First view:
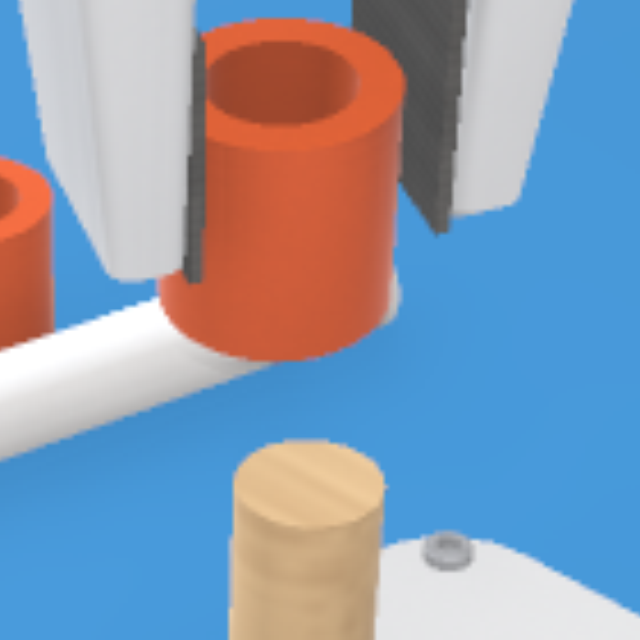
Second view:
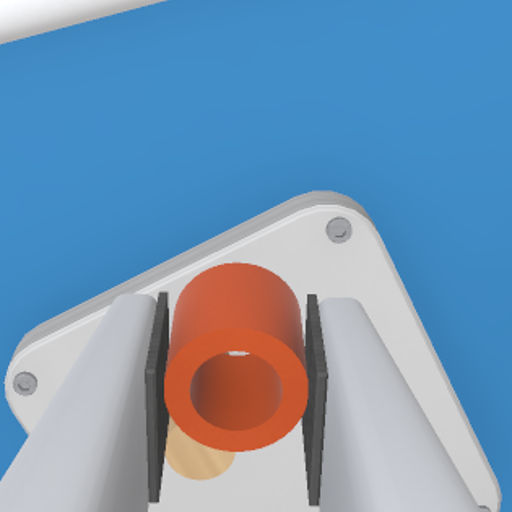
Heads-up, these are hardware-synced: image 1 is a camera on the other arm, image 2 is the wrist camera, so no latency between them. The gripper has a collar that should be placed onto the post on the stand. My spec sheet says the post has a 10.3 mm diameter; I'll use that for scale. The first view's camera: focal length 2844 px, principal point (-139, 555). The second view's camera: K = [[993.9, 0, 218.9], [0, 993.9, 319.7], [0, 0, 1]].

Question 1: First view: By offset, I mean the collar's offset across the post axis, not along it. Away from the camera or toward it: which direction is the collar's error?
Away from the camera.

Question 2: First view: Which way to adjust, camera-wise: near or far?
Near.

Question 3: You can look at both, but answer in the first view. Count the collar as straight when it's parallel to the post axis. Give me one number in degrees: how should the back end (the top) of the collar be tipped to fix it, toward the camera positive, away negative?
-5°

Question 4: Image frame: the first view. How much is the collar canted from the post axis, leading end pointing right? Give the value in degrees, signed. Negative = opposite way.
0
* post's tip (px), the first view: (309, 482)
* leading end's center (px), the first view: (274, 293)
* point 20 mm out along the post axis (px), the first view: (322, 232)
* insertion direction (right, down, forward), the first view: [0.05, 0.80, 0.60]
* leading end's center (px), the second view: (237, 319)
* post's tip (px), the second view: (200, 449)
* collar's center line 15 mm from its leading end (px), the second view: (236, 376)
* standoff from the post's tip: 1.8 mm
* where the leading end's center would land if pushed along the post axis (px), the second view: (236, 314)
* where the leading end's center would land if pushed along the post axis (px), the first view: (273, 313)

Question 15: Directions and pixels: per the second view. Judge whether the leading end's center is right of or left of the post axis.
right

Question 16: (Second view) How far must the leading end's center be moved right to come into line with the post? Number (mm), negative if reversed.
-5.6
